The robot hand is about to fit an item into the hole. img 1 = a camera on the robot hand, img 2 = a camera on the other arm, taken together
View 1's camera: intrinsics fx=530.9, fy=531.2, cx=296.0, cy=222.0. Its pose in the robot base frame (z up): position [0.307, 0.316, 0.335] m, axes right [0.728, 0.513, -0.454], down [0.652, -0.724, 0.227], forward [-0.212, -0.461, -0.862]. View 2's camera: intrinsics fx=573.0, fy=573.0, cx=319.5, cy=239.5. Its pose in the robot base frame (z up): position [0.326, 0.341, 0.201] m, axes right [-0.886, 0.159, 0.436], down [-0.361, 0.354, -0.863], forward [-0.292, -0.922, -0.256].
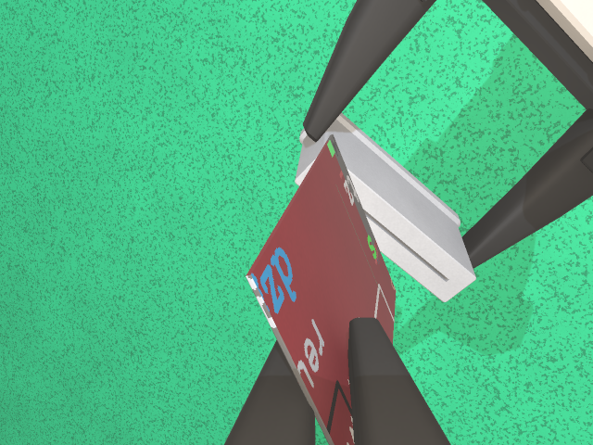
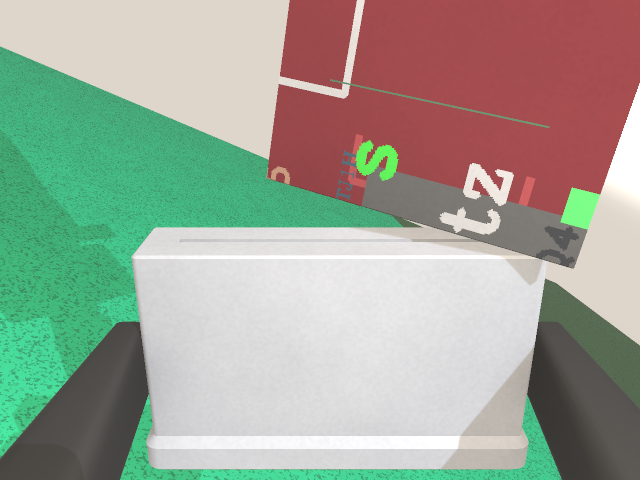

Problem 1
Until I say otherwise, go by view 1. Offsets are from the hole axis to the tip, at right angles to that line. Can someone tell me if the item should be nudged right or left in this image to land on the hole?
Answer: It should be nudged right.
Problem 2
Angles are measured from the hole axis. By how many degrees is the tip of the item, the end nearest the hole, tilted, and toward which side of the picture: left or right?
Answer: 6° to the right
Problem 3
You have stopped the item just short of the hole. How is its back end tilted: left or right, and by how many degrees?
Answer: Left, 6°
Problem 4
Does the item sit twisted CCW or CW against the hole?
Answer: It sits twisted 25° CW.
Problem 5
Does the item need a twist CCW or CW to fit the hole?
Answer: It needs a 25° twist CCW.
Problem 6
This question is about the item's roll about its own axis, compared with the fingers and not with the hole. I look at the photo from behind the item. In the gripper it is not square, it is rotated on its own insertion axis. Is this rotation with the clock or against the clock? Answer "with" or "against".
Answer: against
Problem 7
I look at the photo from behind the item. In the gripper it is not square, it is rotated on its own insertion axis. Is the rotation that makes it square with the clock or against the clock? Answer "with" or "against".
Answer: with
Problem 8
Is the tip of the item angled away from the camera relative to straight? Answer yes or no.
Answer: yes
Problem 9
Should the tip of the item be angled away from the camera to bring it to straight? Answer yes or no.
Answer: no
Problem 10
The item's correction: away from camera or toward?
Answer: Away from the camera.
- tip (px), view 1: (364, 216)
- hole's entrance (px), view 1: (388, 232)
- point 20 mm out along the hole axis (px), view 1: (393, 268)
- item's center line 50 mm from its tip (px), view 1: (345, 301)
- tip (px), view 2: (405, 218)
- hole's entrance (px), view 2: (338, 240)
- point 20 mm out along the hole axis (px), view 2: (340, 123)
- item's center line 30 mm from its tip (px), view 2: (448, 31)
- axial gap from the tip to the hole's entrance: 4.1 mm
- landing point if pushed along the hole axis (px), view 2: (404, 241)
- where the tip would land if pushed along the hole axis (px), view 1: (364, 209)
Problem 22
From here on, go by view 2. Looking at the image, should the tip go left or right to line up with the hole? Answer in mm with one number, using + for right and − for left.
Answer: -11.2
